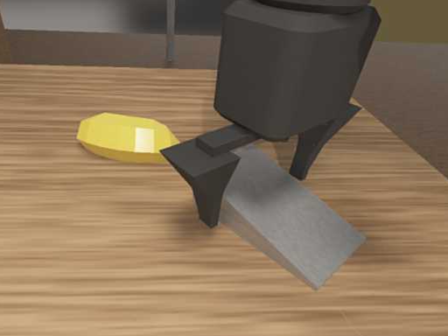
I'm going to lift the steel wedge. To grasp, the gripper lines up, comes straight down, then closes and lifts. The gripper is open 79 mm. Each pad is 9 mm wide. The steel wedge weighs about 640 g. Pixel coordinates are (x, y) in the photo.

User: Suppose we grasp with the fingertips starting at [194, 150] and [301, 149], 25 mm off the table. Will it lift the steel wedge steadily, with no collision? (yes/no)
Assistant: no
